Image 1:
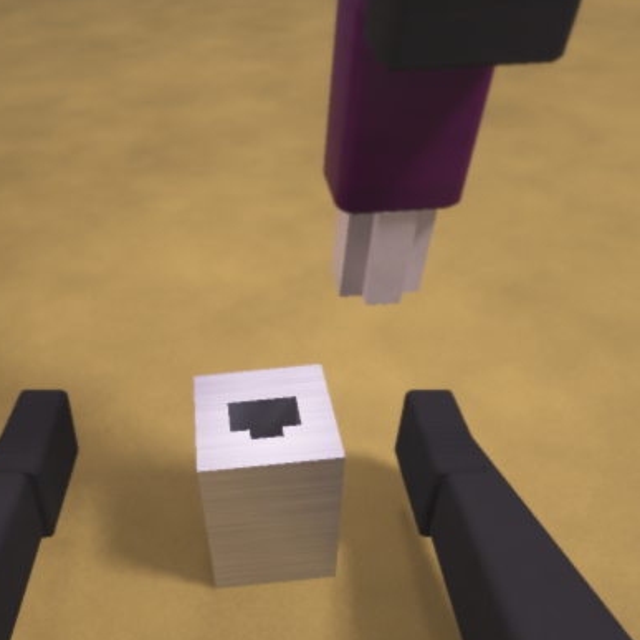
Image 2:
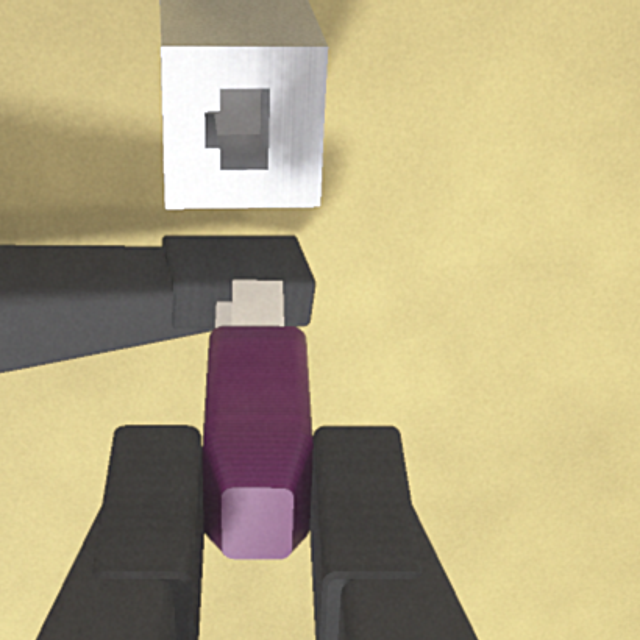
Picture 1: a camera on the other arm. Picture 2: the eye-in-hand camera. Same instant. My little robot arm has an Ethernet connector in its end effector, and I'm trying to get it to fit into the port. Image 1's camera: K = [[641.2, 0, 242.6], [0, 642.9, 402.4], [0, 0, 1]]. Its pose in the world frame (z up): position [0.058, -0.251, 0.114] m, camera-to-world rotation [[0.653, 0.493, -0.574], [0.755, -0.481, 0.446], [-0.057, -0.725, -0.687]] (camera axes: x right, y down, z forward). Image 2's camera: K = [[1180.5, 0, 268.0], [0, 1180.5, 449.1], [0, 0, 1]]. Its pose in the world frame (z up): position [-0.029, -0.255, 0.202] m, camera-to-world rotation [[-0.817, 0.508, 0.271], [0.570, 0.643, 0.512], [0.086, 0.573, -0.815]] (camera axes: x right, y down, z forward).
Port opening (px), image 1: (263, 413)
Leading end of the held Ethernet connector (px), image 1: (373, 281)
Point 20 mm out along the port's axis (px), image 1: (259, 320)
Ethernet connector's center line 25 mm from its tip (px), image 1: (402, 111)
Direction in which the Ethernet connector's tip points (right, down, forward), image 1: [0.01, 0.67, 0.74]
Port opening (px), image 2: (244, 130)
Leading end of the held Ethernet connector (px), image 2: (257, 317)
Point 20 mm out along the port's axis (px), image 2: (254, 183)
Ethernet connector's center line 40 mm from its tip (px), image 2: (257, 504)
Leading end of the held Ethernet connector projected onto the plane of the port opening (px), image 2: (244, 239)
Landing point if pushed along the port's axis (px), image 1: (361, 403)

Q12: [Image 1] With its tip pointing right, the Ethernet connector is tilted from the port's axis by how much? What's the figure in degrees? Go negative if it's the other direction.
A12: -3

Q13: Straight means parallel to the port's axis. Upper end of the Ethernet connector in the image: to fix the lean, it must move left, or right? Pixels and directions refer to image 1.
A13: left

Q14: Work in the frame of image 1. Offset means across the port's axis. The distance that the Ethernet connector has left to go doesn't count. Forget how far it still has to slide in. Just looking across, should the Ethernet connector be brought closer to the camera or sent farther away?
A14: closer

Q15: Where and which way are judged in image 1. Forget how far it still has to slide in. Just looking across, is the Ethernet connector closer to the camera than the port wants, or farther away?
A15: farther away

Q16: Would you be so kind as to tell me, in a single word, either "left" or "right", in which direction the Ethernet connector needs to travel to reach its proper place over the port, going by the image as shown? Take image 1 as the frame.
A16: left

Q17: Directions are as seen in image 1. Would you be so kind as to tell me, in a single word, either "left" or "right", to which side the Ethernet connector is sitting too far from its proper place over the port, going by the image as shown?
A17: right

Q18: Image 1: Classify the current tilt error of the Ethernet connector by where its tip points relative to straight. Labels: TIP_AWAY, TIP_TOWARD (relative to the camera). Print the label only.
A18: TIP_AWAY
